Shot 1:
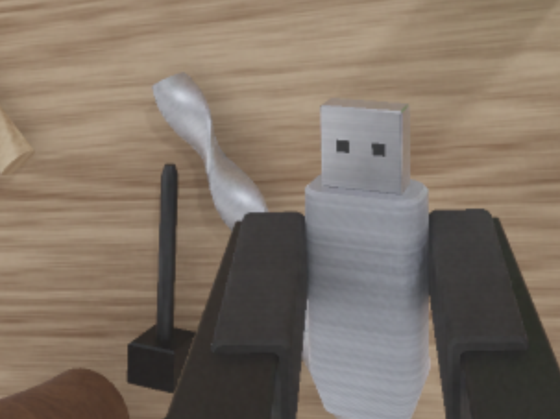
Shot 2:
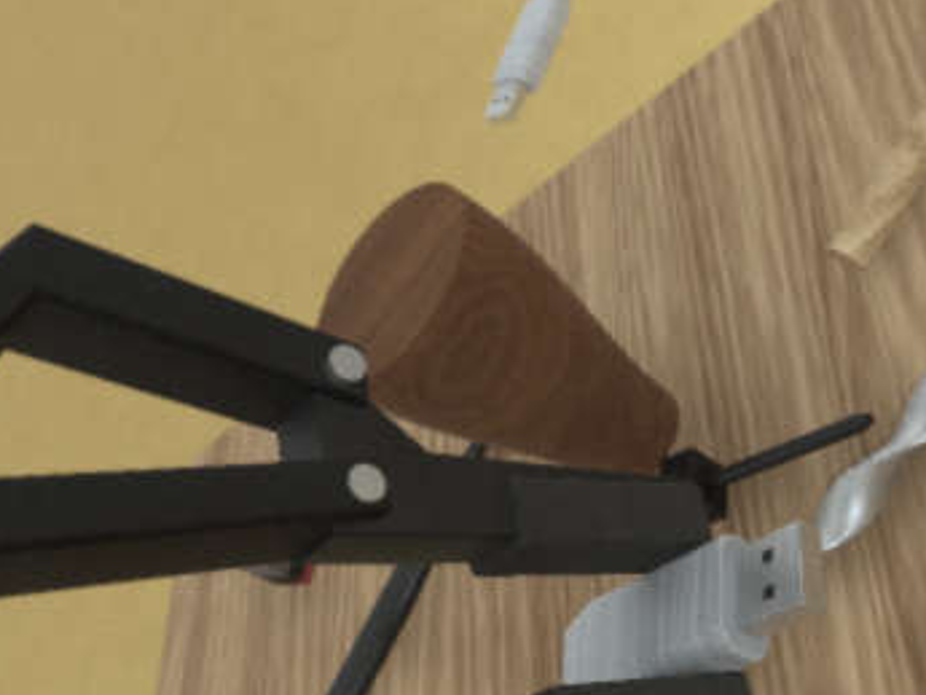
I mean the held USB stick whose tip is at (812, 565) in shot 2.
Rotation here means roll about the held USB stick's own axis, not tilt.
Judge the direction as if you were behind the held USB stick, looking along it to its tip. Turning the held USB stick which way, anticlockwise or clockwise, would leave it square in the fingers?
clockwise
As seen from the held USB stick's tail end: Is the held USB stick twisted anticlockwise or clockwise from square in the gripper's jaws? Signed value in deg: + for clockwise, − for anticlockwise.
-18
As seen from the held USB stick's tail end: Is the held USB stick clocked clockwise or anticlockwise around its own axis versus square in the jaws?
anticlockwise
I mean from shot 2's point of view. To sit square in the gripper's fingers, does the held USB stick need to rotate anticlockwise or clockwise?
anticlockwise
